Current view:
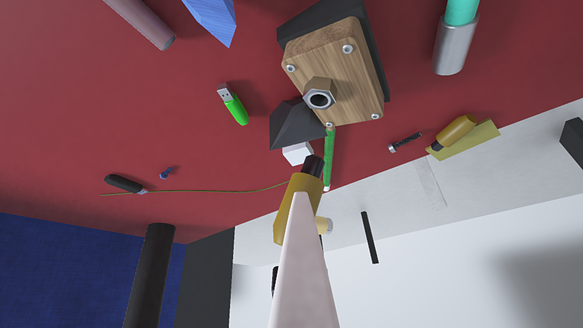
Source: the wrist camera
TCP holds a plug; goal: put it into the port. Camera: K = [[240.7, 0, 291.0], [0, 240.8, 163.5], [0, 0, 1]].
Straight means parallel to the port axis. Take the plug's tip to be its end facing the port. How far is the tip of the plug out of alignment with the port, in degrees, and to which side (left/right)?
10 degrees, right
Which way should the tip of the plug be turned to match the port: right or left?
Left
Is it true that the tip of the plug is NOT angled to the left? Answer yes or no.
yes
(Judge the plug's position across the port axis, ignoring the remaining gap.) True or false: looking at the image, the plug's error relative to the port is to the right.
True
